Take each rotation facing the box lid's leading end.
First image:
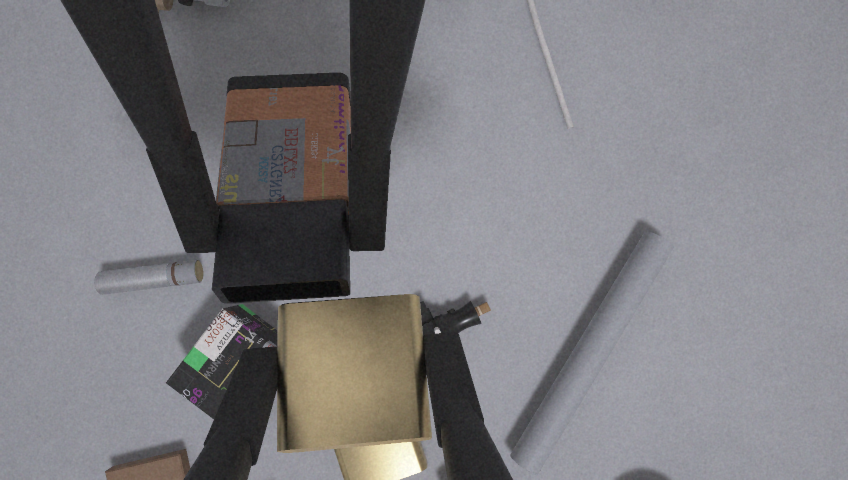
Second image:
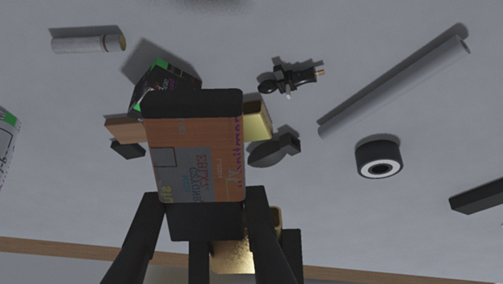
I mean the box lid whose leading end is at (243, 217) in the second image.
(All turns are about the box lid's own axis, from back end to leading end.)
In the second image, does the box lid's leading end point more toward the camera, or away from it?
Toward
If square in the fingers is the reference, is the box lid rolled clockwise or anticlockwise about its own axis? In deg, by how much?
0.0°
